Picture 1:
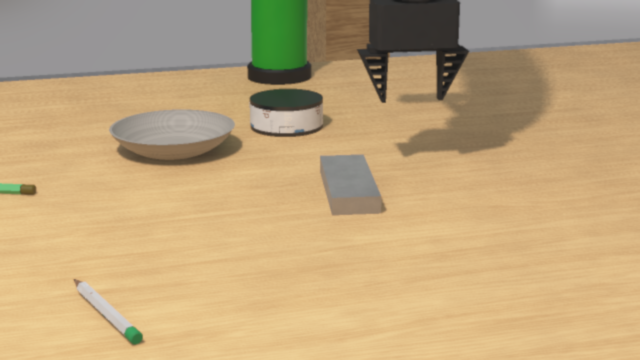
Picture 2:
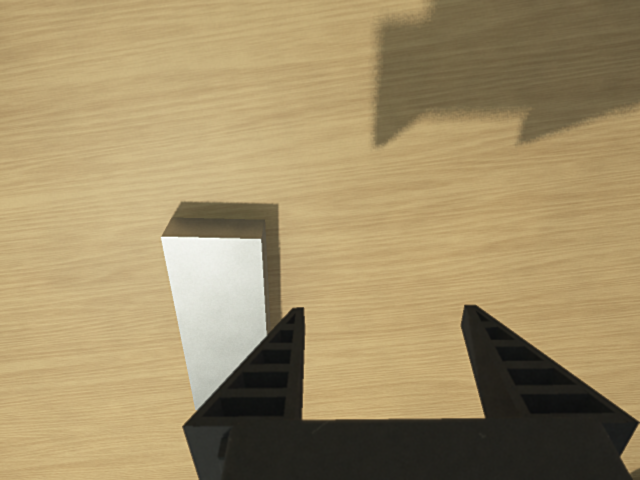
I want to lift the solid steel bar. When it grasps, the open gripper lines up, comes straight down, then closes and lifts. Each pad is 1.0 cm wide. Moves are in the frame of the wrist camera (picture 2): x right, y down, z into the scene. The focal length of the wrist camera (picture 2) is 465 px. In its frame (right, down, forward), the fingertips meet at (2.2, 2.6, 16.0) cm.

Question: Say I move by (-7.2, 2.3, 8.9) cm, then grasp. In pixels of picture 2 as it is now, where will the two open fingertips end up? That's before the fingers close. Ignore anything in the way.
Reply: (175, 333) and (275, 331)

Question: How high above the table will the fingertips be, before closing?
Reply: 1.0 cm

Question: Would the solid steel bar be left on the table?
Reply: No

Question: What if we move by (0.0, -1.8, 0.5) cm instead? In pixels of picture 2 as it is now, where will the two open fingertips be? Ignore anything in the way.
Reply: (305, 265) and (457, 262)

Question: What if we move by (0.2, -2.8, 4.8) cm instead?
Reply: (313, 236) and (434, 233)

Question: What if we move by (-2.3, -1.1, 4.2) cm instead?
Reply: (255, 275) and (379, 273)
